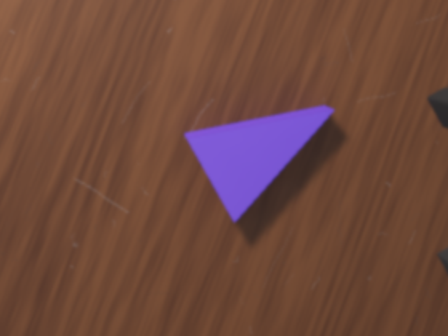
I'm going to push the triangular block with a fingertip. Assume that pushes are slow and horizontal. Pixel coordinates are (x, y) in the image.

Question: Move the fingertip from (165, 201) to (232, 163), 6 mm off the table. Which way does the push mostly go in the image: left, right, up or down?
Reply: right

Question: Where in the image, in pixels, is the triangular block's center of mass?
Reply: (248, 153)

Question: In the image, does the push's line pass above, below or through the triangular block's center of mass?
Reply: Through it

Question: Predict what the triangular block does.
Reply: It slides along with almost no turn.
